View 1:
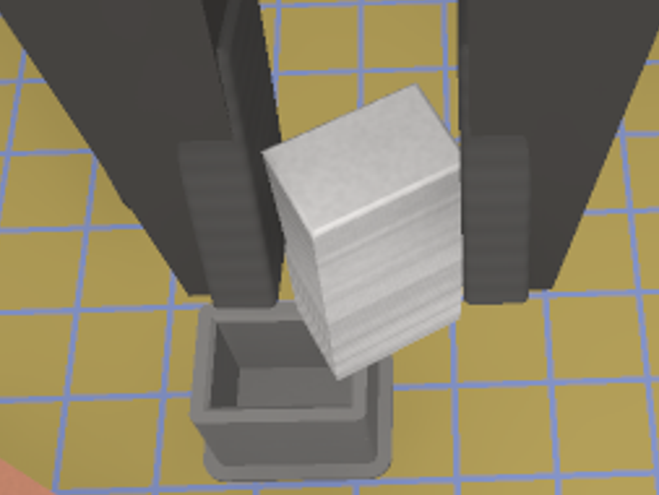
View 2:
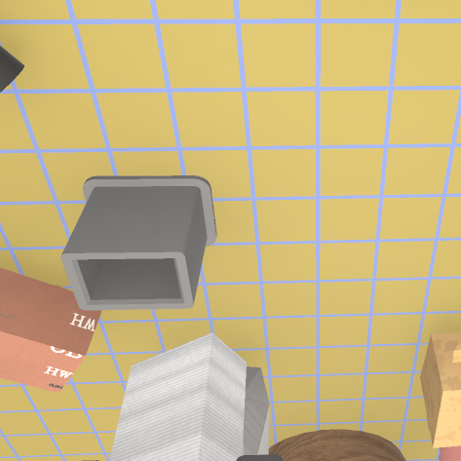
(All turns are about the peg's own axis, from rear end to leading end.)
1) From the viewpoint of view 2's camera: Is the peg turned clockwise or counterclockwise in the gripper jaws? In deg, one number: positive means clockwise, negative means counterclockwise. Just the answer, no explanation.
-29
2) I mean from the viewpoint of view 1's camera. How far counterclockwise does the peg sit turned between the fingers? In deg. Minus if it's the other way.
29
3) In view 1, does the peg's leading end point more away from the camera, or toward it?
Away
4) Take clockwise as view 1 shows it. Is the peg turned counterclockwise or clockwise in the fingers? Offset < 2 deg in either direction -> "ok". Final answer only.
Counterclockwise
